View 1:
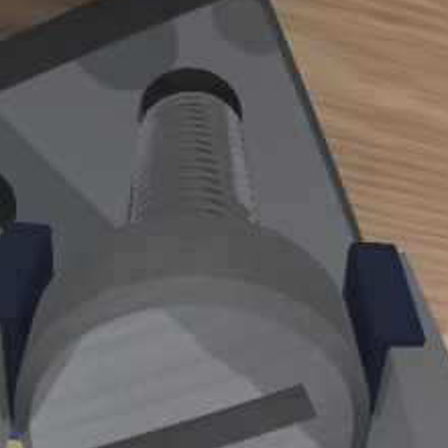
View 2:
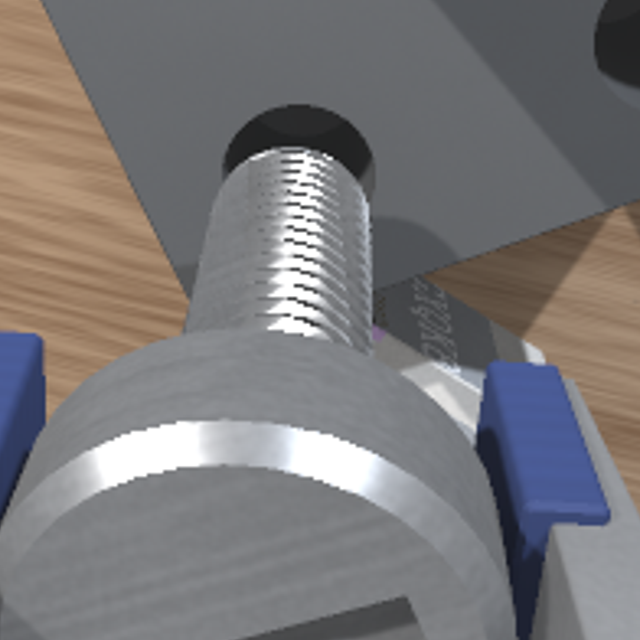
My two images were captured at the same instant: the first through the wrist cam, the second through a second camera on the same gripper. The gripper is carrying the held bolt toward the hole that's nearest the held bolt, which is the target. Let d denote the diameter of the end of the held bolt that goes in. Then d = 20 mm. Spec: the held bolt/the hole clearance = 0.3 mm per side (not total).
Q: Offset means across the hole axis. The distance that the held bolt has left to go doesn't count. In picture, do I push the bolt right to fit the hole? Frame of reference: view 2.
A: Yes

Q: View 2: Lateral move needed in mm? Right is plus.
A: 0.6 mm

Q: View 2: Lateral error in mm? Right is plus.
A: -0.6 mm
